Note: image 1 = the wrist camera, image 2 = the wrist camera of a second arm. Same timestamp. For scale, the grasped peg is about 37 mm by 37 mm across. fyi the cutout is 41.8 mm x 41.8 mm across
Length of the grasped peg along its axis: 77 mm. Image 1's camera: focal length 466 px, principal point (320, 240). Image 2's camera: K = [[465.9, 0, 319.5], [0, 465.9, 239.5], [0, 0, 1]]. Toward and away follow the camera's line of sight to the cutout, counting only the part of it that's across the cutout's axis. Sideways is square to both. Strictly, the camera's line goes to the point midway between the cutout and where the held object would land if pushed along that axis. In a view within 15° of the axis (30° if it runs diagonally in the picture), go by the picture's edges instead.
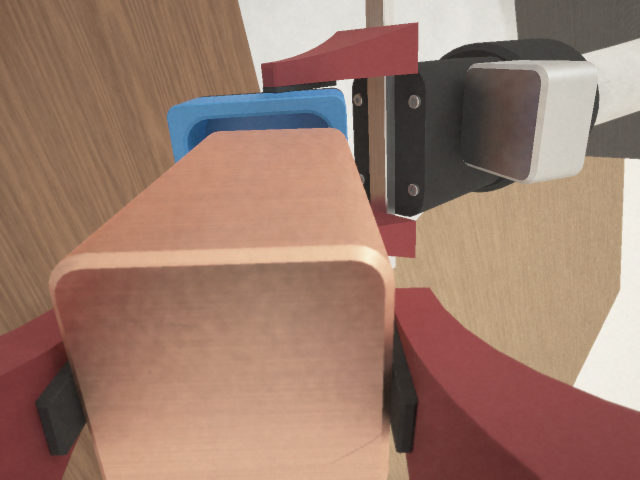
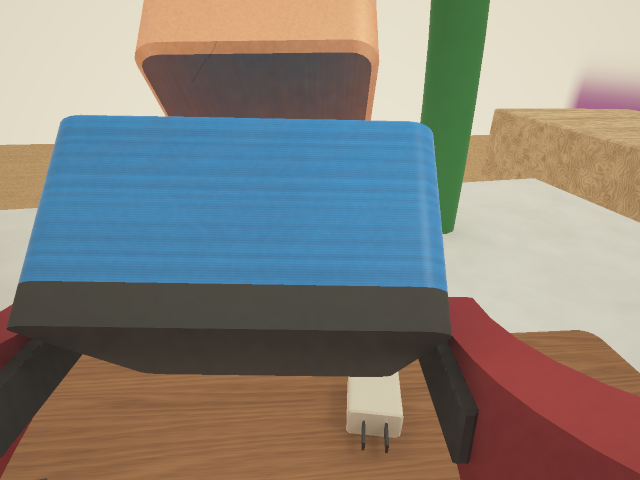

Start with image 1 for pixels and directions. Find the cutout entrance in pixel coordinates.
(264, 188)
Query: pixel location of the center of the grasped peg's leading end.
(279, 198)
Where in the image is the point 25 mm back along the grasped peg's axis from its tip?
(271, 232)
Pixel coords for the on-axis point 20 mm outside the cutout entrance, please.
(253, 210)
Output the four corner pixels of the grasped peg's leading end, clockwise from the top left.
(207, 135), (342, 131), (344, 254), (222, 258)
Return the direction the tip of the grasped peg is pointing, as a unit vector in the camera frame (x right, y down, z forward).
[-0.01, -0.38, 0.92]
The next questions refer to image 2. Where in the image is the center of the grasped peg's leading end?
(268, 122)
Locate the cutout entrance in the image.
(263, 202)
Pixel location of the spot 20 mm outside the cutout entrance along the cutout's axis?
(269, 111)
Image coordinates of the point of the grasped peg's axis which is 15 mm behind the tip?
(271, 54)
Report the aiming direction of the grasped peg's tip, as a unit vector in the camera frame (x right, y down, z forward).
[0.00, 0.94, -0.33]
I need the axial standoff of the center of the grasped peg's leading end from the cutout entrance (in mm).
13.1
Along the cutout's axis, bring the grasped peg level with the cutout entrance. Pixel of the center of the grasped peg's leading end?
(264, 186)
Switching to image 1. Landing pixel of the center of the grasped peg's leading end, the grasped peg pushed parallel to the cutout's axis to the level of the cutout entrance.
(284, 185)
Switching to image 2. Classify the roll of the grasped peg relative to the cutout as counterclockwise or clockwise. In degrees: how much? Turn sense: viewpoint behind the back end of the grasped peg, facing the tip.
2.0 deg clockwise
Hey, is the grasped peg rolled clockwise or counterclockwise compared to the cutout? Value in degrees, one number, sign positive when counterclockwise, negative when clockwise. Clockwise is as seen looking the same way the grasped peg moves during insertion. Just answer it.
-2.0
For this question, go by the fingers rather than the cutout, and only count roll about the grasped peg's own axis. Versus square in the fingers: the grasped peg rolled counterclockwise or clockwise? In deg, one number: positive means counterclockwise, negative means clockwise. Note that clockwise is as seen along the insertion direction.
1.9
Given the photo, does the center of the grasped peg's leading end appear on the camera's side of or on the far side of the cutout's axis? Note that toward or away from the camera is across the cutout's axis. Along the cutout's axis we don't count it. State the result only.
Camera's side
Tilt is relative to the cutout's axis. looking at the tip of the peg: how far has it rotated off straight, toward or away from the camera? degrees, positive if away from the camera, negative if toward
+2.3°
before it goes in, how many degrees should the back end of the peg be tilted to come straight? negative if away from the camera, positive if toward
-2.3°
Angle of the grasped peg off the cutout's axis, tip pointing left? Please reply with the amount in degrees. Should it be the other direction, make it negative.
-0.9
